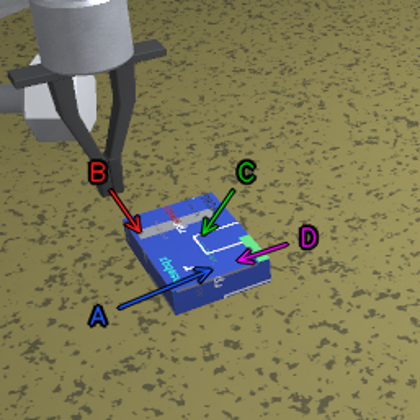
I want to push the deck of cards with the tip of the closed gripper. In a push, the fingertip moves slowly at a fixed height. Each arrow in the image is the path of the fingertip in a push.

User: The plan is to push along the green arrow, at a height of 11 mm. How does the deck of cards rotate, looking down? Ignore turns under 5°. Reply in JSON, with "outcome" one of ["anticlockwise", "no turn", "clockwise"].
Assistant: {"outcome": "anticlockwise"}
